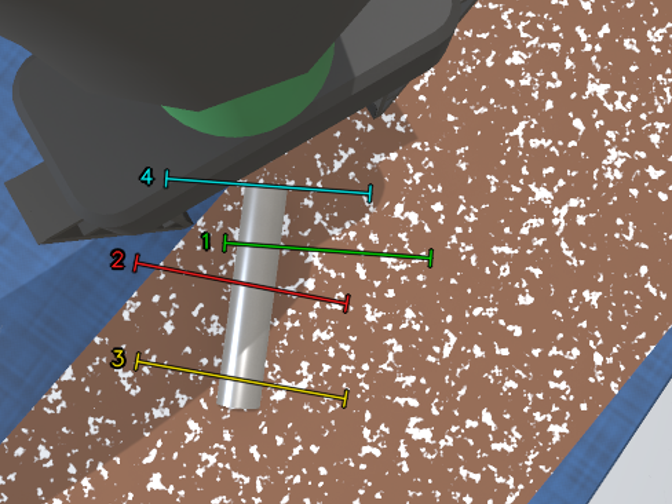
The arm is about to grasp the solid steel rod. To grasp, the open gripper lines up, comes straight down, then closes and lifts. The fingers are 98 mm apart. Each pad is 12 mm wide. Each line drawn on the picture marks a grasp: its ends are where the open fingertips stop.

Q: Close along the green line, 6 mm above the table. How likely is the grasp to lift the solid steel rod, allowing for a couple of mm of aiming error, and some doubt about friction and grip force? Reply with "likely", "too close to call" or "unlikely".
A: likely
